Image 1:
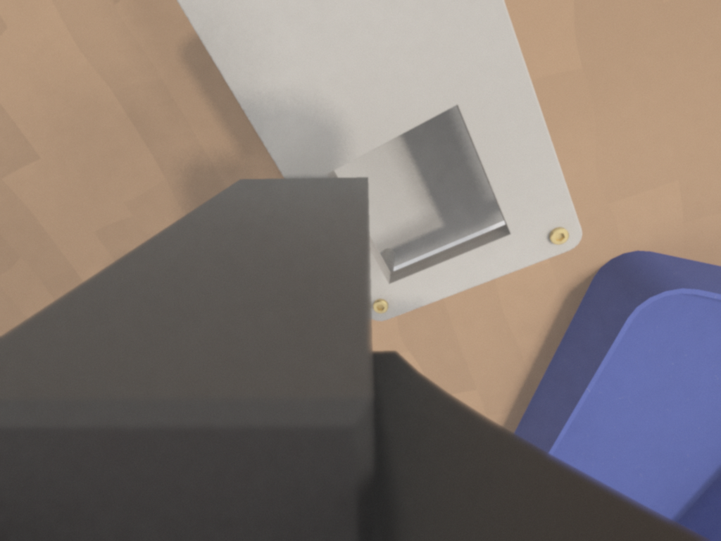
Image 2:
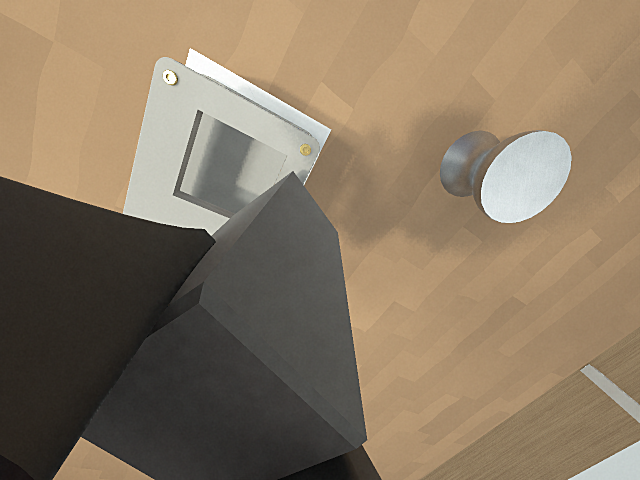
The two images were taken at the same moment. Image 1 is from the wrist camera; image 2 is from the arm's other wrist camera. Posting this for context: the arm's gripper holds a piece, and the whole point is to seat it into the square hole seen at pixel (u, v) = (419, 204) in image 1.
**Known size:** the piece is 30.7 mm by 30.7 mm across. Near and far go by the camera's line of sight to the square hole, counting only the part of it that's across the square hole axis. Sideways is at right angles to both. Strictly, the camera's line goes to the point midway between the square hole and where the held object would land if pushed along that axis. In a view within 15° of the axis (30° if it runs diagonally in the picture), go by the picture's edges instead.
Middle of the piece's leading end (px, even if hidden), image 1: (309, 237)
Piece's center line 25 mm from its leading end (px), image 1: (292, 277)
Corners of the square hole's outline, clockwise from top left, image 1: (327, 173), (457, 104), (510, 234), (389, 284)
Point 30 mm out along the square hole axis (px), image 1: (420, 252)
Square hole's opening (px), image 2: (229, 175)
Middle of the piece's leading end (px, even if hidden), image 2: (286, 222)
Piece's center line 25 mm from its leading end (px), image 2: (276, 248)
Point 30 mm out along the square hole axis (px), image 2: (207, 197)
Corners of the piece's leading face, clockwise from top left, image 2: (238, 214), (292, 174), (333, 230), (281, 264)
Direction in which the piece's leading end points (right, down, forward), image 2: [0.01, -0.39, 0.92]
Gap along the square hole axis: 6.8 mm
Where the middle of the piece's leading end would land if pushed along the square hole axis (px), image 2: (287, 216)
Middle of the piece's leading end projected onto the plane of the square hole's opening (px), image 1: (314, 228)
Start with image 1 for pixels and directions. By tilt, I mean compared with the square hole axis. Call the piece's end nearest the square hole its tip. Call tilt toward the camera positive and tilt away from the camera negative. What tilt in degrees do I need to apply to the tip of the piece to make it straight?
+5°
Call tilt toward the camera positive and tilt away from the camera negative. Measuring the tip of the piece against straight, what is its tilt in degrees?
-5°
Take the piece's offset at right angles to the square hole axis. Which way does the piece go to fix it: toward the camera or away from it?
Toward the camera, 15.8 mm.
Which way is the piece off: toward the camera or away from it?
Away from the camera, 15.8 mm.
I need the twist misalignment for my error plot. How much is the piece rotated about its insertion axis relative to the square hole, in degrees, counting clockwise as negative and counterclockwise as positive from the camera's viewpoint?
-27°
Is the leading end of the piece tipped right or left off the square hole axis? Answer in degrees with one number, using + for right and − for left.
-5
